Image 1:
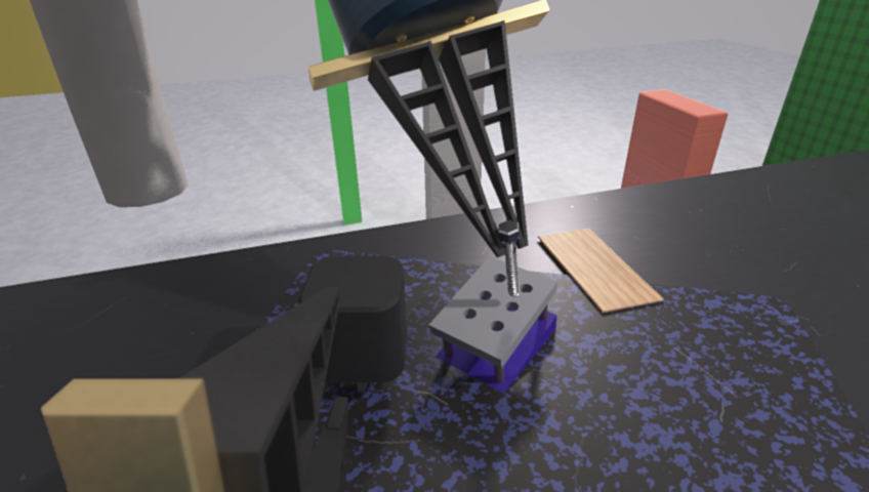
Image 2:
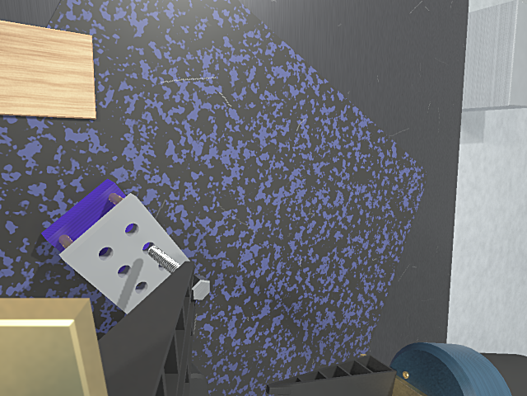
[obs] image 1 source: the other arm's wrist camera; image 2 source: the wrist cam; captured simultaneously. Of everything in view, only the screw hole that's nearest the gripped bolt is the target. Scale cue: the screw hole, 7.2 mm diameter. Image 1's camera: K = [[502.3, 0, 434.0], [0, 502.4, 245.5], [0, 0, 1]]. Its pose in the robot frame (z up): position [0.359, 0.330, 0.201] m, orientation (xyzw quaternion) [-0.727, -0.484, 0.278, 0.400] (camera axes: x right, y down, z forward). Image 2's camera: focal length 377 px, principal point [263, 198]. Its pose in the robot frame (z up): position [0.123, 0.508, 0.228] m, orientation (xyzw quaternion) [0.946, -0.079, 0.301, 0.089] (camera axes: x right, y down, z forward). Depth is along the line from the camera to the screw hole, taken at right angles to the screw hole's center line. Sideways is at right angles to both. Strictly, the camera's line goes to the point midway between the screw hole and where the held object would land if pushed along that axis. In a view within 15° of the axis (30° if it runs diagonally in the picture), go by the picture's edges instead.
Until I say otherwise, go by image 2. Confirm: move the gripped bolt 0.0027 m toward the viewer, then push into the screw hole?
Not yet. That move goes the wrong way. Move the gripped bolt 0.0027 m away from the viewer. Then guide it straight in.
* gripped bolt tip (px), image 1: [513, 292]
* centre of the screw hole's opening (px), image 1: [512, 306]
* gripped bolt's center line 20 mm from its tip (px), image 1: [511, 265]
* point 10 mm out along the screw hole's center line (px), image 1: [511, 293]
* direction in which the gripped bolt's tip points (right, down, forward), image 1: [0.16, 0.74, 0.65]
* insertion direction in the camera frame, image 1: [0.13, 0.75, 0.64]
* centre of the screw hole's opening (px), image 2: [148, 248]
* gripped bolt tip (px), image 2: [152, 250]
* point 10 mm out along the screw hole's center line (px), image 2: [157, 255]
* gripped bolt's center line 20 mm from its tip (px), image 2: [172, 266]
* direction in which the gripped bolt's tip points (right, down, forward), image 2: [-0.67, -0.29, 0.69]
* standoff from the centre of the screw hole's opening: 0.0079 m
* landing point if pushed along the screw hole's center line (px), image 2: [145, 245]
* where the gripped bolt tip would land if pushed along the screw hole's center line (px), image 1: [514, 303]
